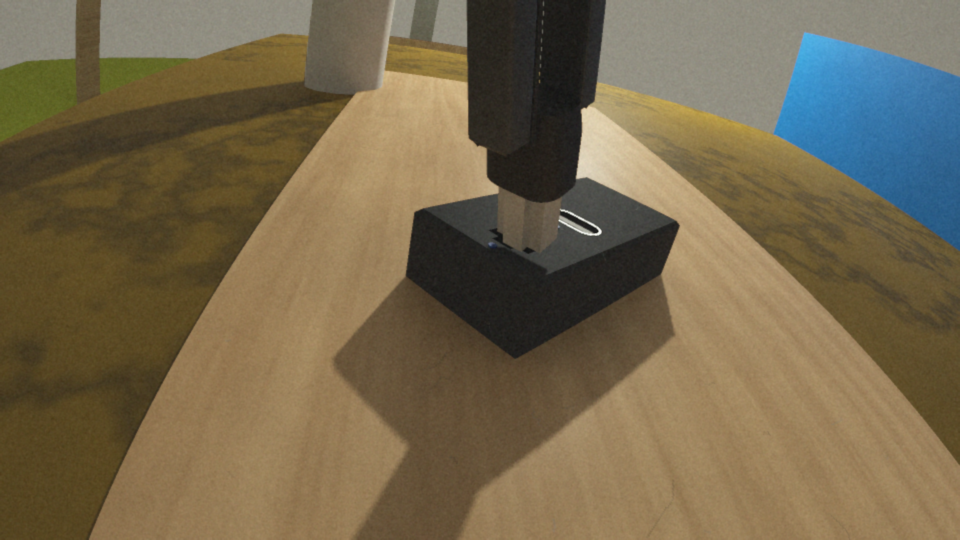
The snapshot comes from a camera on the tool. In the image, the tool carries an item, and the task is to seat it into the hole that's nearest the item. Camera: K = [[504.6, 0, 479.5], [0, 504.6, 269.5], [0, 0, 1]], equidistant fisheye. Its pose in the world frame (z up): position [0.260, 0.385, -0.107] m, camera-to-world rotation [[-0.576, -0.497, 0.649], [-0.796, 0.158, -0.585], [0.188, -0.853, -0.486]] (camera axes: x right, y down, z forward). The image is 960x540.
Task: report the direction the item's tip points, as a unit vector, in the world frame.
[0.09, -0.29, -0.95]
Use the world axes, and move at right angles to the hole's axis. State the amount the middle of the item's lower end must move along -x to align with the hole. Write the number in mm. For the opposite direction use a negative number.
-3.6
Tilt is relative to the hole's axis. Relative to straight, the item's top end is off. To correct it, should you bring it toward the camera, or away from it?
away
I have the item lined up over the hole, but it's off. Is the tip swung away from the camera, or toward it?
Away from the camera.
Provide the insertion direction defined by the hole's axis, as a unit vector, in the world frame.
[0.00, 0.00, -1.00]
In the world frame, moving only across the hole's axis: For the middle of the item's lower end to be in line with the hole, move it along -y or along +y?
-y
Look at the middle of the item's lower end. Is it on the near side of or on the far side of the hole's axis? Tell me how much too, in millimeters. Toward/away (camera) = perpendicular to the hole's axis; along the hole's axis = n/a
3.3 mm to the near side
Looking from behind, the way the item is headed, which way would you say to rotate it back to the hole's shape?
Clockwise.
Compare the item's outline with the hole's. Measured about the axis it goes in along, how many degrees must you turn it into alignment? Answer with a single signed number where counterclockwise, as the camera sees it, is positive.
-6 degrees
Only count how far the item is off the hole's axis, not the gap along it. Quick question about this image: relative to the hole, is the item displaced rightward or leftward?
It's displaced rightward.
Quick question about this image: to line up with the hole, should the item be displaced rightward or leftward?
It should be displaced leftward.
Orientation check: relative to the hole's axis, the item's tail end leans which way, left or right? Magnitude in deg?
8° left
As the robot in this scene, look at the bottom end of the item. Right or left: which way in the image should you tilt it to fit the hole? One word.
left
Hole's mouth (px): (517, 238)
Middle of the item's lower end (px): (526, 235)
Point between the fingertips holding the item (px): (536, 124)
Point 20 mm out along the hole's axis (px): (538, 157)
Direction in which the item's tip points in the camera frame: [0.00, 0.72, 0.69]
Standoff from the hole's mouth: 2.8 mm
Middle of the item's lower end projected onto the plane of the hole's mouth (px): (523, 246)
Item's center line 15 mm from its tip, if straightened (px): (542, 172)
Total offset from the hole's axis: 3.8 mm
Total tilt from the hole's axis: 18°
